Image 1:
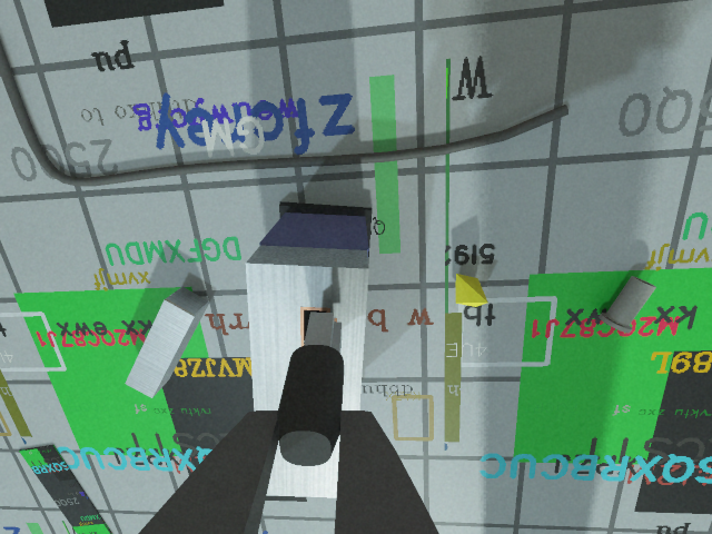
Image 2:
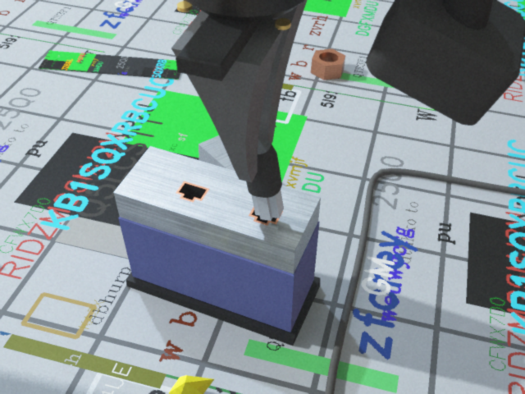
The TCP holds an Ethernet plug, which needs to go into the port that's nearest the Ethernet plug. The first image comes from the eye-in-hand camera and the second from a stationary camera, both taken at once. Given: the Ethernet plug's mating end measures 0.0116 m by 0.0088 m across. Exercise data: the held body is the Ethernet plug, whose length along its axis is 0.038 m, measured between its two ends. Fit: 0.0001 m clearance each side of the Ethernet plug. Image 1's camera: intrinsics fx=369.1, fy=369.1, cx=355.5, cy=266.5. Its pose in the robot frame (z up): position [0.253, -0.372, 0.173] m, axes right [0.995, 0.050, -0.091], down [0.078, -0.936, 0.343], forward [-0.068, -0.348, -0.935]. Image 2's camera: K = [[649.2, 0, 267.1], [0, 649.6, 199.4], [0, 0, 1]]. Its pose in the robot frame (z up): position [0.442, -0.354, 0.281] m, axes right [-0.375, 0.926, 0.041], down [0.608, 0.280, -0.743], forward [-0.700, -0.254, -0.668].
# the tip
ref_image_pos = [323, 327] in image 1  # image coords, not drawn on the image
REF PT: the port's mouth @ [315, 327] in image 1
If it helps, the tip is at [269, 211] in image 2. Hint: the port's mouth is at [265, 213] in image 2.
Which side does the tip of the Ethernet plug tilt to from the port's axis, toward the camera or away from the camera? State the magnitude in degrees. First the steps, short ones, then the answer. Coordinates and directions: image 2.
If it were straight, the Ethernet plug would be seen about 42° from end-on
It's seen about 47° from end-on
Its back end leans 47 - 42 = 5° away from the camera, so its tip points toward the camera
=> toward, 5°
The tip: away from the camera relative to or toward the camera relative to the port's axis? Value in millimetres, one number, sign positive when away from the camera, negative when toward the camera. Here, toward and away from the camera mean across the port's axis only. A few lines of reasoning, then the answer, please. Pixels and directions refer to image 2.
Image 2: tip at [269, 211], port at [265, 213]
Image 1: tip at [323, 327], port at [315, 327]
Let g be the gap along the axis, d the offset away from image 2's camera, and s the offset to the right in image 2
s ≈ 1.8 mm
In image 2 it looks 0.7 mm out along the axis: 0.67 g + 0.74 d = 0.7
In image 1 it looks 2.3 mm across the axis (right is positive): -0.86 d - 0.52 s = 2.3
Solving: g = 5.2 mm, d = -3.8 mm
=> -3.8
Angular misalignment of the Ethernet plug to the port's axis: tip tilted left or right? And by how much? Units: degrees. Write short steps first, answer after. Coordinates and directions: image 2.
Tip at [269, 211]
30 mm back along its center line: [260, 161]
If it were straight, that would be at [270, 164]
The difference has a component of 10.3 px left
At about 2.36 px/mm, that's 10.3 / 2.36 = 4.4 mm
Its back end leans asin(4.4 / 30) = 8° that way, so its tip points right
=> right, 8°
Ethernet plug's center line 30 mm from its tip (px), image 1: [310, 414]
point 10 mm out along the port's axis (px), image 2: [266, 198]
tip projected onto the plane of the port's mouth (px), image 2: [269, 219]
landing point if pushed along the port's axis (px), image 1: [324, 319]
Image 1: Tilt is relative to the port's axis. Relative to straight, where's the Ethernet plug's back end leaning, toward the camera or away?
It's leaning away from the camera.
